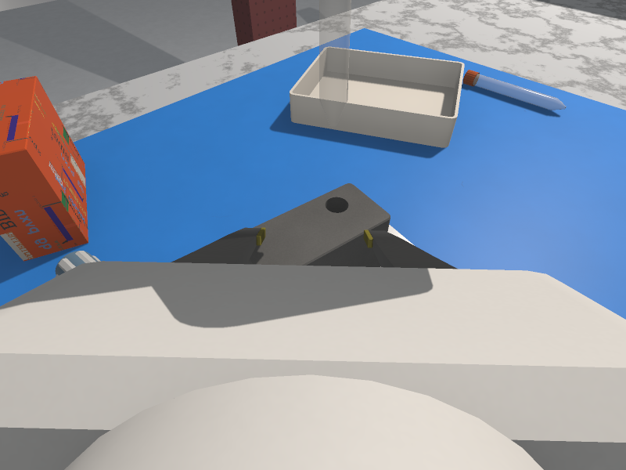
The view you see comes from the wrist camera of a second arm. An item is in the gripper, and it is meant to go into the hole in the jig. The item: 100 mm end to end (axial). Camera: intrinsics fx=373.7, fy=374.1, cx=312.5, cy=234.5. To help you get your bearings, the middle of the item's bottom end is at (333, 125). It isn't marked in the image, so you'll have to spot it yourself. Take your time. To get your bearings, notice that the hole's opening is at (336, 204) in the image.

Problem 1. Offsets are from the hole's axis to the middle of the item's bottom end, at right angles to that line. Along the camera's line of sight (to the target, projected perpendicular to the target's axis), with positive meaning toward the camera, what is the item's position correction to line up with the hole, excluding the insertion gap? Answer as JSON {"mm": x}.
{"mm": -1.1}
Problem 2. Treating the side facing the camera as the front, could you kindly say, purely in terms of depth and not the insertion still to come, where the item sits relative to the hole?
In front of it
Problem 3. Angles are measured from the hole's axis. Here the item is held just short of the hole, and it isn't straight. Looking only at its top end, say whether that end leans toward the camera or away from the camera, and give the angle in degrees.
Away from the camera, 16°
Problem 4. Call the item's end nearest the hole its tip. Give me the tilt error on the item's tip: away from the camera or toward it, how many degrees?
Toward the camera, 16°
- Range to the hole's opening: 19.1 cm
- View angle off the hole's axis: 48°
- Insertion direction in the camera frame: [0.01, 0.68, 0.73]
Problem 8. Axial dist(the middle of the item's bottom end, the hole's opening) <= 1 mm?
No
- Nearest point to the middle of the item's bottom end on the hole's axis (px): (340, 124)
